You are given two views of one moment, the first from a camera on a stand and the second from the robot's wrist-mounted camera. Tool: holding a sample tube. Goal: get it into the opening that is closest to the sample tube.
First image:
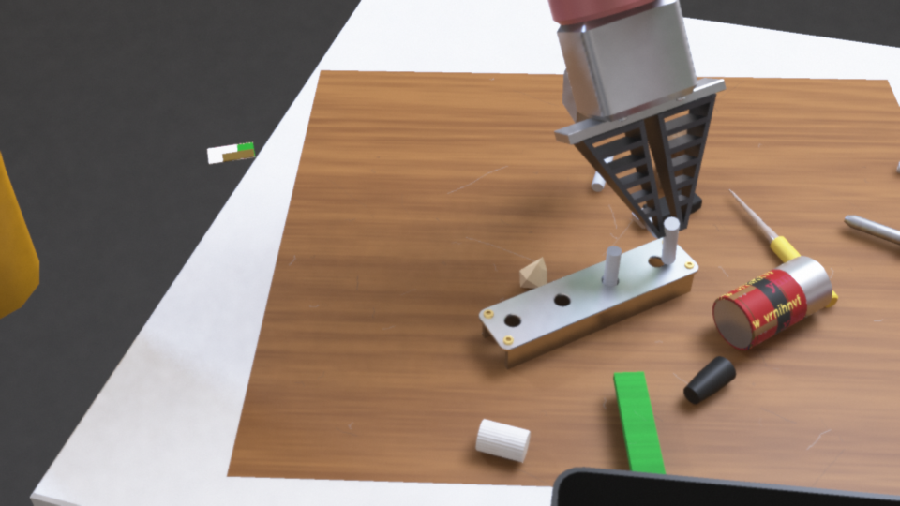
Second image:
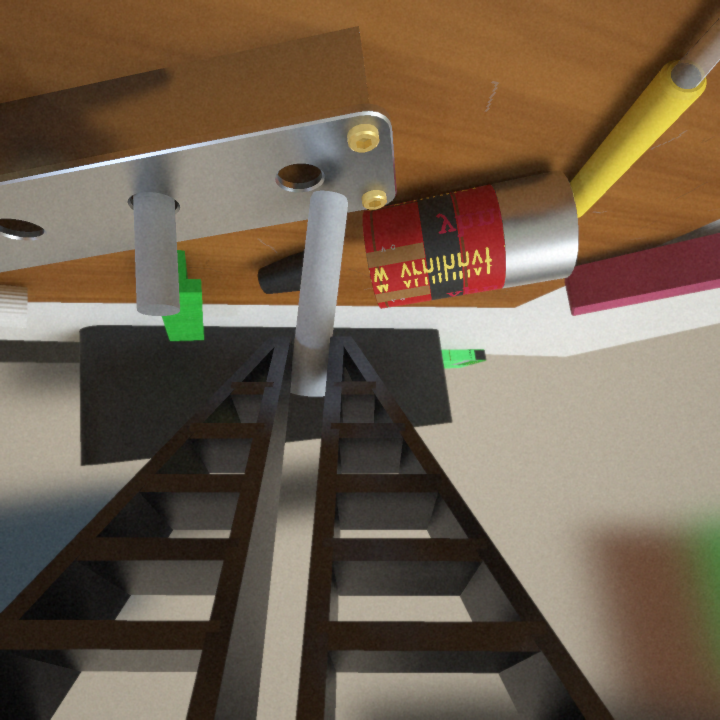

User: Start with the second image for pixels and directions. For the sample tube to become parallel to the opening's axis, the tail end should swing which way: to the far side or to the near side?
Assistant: Near side
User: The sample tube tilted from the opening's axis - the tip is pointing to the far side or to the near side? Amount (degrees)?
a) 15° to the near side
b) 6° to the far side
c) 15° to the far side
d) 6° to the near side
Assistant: a
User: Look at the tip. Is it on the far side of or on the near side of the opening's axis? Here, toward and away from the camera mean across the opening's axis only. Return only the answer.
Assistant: Far side
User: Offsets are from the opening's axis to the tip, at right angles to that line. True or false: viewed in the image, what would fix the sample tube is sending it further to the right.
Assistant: False
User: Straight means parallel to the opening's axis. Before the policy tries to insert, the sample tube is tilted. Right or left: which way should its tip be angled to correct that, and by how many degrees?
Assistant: Left, 13 degrees
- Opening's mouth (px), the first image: (656, 261)
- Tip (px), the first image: (668, 259)
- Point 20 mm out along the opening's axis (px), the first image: (660, 236)
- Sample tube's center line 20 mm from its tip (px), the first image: (669, 243)
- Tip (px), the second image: (329, 196)
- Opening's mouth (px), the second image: (300, 178)
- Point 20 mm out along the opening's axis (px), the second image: (309, 268)
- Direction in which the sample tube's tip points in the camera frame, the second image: [0.12, -0.99, -0.08]
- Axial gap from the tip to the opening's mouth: 0.28 cm
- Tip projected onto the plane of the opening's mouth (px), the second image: (328, 184)
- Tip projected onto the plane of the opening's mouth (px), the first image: (667, 262)
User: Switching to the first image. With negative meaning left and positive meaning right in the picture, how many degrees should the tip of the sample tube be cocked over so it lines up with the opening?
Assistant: -3°
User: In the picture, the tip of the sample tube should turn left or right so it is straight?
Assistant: left
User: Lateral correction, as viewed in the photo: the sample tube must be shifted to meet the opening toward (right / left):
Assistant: Left
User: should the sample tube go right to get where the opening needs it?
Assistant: no
